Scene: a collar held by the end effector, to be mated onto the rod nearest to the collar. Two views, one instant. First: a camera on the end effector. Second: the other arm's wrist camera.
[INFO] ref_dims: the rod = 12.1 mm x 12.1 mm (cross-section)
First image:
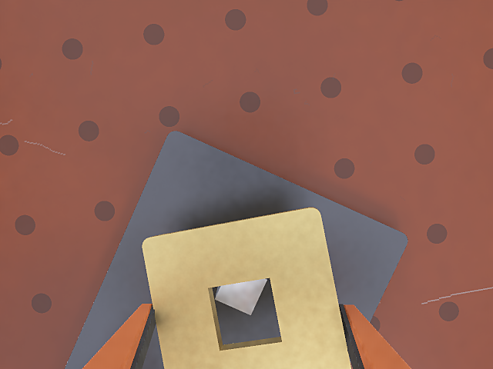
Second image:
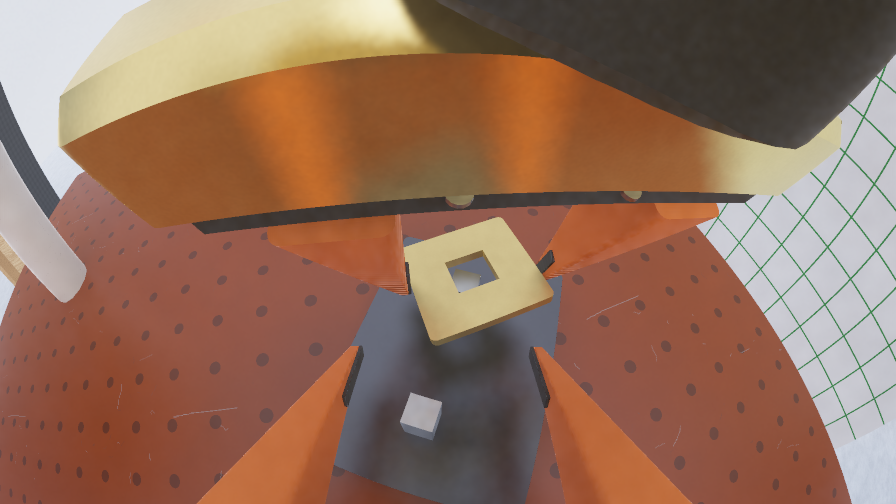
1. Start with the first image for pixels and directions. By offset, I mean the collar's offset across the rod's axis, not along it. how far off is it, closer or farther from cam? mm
farther, 3.3 mm

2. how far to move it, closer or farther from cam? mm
closer, 3.3 mm

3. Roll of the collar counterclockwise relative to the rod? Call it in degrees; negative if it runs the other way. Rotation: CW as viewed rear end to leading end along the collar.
+36

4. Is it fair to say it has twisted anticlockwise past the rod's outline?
Yes

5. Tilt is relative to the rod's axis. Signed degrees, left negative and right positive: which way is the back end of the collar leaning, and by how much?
-8°

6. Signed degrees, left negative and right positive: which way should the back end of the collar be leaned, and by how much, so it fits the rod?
+8°

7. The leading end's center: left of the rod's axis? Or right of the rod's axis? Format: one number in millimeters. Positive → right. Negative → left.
+2.0

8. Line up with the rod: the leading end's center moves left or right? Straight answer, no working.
Left

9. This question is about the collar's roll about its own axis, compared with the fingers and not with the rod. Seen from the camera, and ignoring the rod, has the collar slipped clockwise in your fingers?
No

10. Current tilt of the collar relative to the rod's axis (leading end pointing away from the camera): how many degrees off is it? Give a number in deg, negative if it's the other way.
+3
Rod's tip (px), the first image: [240, 289]
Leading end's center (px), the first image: [246, 309]
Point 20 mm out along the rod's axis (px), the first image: [239, 314]
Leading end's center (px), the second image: [472, 276]
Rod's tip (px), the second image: [465, 281]
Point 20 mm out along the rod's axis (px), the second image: [468, 253]
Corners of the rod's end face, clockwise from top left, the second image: [455, 268], [481, 274], [474, 296], [448, 289]
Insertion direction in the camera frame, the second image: [-0.03, 0.65, 0.76]
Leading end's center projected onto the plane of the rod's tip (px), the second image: [470, 287]
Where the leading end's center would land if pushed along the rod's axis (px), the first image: [246, 300]
